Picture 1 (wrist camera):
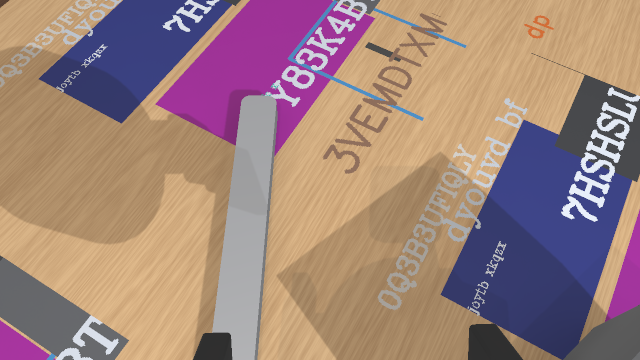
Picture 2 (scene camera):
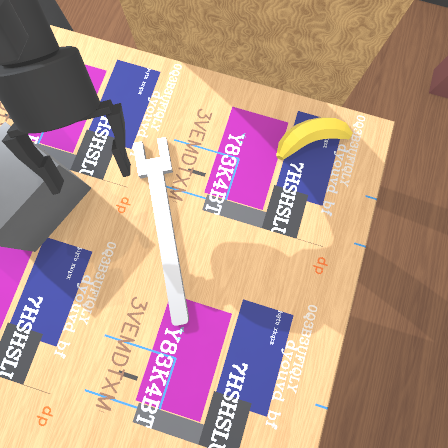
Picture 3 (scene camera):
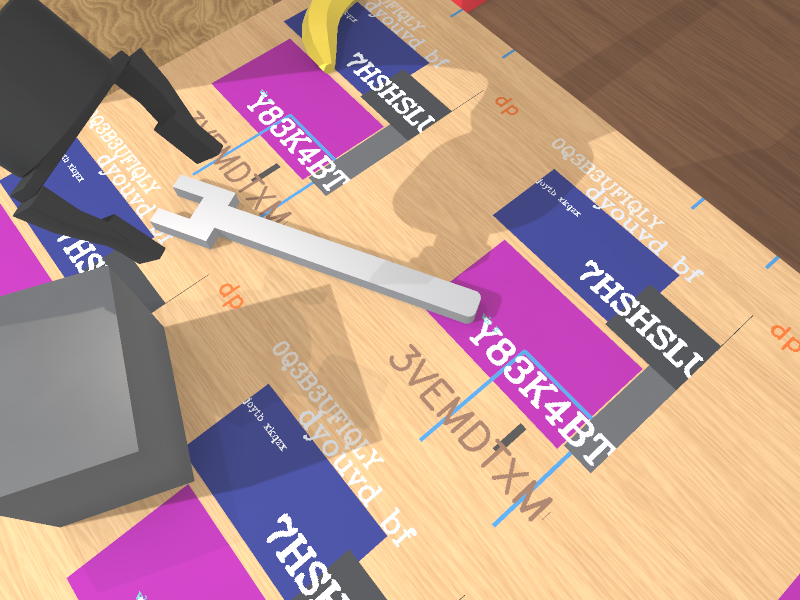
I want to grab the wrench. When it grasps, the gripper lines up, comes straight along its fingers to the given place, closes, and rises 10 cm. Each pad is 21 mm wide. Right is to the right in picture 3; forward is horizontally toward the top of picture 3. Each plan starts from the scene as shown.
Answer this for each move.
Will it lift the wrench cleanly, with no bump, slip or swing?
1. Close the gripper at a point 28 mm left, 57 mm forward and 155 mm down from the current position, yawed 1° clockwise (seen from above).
No.
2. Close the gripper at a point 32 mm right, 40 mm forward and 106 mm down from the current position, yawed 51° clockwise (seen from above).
No.
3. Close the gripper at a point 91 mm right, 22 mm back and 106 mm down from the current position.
No.
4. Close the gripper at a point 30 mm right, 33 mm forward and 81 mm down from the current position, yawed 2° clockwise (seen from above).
No.
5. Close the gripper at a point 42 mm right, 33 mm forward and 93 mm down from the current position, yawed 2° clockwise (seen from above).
Yes.
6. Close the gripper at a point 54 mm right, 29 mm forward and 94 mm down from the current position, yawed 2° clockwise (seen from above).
Yes.
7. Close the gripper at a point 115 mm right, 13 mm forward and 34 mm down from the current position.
No.
